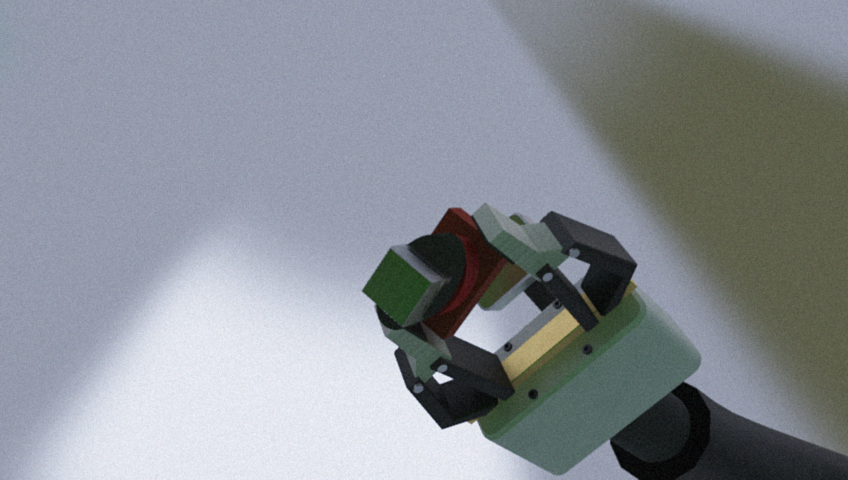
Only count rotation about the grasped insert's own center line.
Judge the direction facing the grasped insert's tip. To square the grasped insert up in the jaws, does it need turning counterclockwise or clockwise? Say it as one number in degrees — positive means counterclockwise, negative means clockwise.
-11
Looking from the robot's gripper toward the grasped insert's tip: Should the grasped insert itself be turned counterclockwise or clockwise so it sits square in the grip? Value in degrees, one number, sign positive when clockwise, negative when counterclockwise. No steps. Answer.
-11
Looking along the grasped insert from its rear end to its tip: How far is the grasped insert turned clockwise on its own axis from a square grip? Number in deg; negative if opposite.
11
